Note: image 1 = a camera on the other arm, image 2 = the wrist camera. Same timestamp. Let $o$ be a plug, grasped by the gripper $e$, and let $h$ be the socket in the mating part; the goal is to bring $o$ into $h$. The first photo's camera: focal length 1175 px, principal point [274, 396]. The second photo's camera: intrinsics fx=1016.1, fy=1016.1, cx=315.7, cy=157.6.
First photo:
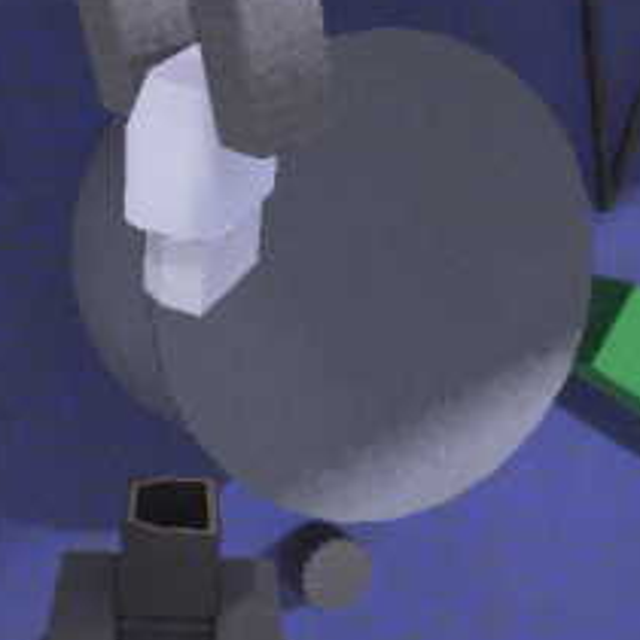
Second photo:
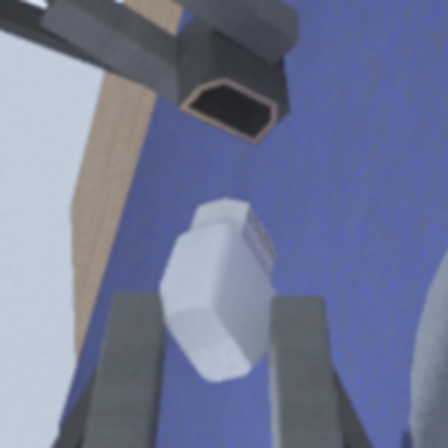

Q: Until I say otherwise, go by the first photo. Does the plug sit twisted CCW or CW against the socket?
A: It sits twisted 26° CW.

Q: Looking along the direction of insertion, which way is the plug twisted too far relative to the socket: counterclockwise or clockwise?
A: clockwise

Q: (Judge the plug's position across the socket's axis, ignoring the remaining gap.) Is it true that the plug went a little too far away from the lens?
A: Yes

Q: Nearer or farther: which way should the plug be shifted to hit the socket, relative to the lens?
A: Nearer

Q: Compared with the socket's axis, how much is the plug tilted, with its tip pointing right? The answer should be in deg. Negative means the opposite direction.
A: 0

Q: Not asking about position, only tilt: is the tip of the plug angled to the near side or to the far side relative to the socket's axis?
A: far side
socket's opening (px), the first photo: [172, 503]
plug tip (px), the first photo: [197, 280]
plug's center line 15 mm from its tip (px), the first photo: [203, 170]
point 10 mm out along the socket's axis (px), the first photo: [176, 432]
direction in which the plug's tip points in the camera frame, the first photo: [-0.08, 0.82, 0.56]
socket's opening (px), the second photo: [234, 109]
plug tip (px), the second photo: [241, 232]
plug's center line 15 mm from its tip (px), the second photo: [224, 289]
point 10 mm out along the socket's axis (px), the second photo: [236, 145]
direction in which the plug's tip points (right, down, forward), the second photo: [0.13, -0.58, 0.81]
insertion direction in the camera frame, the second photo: [-0.10, -0.72, 0.68]
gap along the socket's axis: 30.1 mm
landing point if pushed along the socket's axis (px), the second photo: [234, 117]
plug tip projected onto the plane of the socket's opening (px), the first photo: [185, 500]
